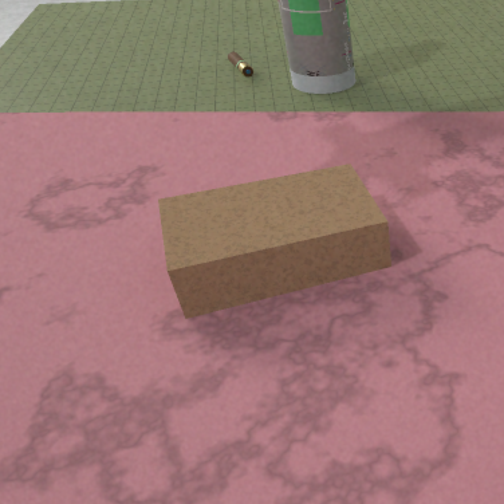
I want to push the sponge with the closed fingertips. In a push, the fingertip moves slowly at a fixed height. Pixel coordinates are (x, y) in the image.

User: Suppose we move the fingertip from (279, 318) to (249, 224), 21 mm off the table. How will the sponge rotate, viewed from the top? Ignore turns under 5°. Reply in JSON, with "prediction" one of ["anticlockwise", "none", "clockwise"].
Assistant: {"prediction": "clockwise"}
